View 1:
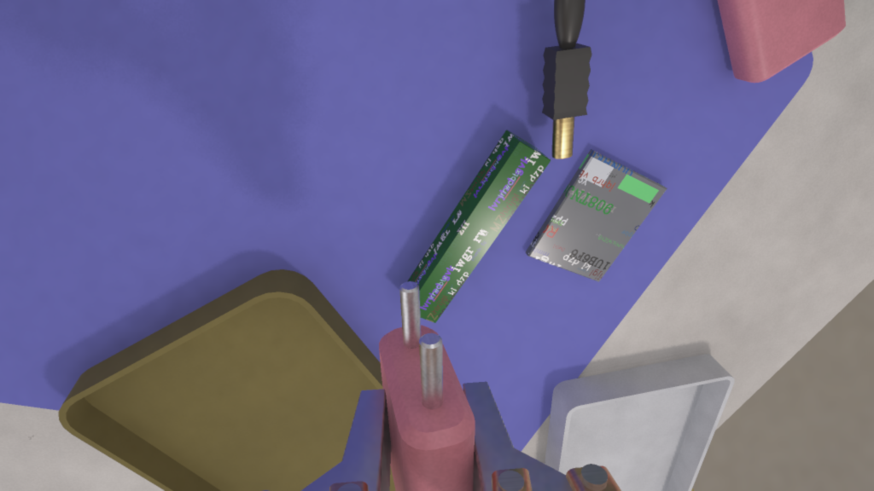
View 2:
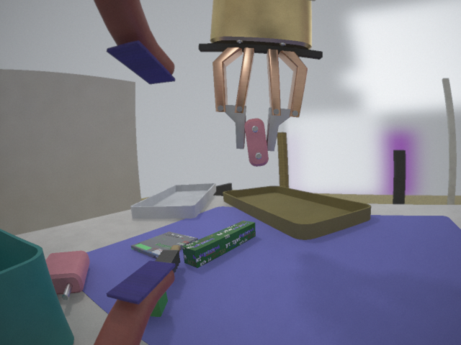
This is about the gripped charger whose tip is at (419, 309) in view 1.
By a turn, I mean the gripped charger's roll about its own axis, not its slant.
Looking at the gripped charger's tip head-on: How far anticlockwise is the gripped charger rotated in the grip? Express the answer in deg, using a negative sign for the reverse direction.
11.2

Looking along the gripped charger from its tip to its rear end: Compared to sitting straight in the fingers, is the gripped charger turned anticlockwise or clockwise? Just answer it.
Anticlockwise

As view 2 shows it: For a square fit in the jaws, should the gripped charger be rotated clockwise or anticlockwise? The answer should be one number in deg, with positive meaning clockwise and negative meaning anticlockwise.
11.2
